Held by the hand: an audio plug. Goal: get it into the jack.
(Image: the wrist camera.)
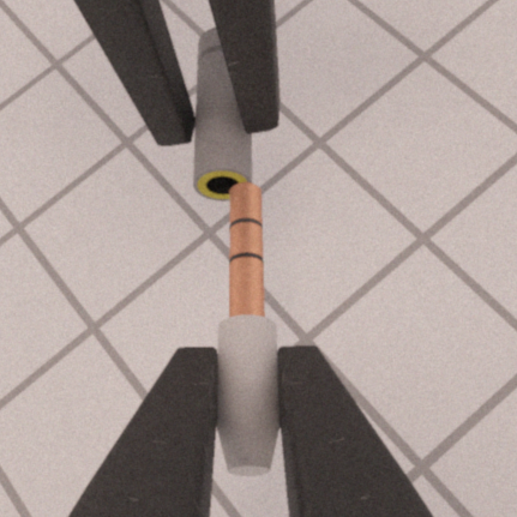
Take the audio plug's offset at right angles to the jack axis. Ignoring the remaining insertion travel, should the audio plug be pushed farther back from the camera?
Yes.
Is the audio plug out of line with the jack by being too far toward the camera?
Yes
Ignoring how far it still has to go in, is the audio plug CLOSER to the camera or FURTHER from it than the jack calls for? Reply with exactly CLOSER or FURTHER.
CLOSER
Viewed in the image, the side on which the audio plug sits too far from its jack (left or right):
Right
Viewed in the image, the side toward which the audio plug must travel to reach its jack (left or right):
Left
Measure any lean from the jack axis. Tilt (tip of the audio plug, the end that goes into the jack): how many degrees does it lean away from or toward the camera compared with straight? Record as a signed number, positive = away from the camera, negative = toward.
3°
